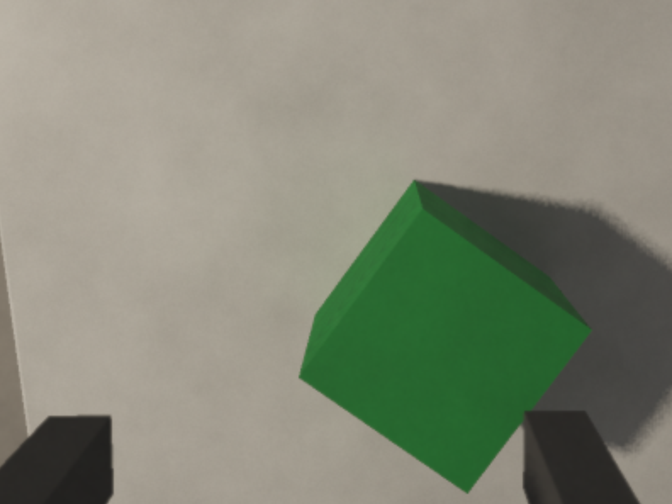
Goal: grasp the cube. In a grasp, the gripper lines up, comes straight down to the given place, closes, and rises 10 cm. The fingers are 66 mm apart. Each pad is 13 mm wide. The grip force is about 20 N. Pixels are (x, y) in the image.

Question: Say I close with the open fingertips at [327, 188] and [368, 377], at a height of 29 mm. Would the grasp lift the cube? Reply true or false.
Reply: false
